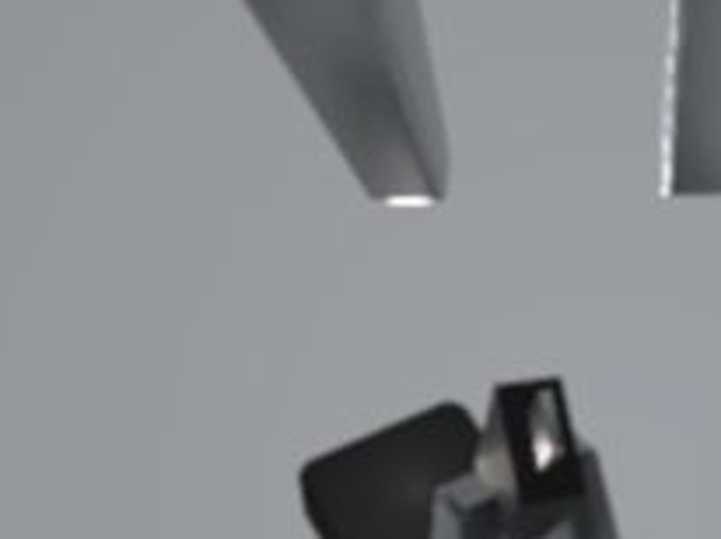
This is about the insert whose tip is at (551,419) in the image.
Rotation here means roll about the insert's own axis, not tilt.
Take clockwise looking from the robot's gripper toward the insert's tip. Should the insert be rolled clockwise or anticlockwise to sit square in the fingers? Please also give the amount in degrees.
Clockwise, 18.1°

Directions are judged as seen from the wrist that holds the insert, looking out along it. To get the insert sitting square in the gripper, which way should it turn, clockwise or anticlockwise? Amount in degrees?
Clockwise, 18.1°

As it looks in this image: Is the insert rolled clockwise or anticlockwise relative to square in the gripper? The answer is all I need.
Clockwise

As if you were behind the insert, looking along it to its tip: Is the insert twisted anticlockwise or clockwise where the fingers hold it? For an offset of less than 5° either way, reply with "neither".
Anticlockwise
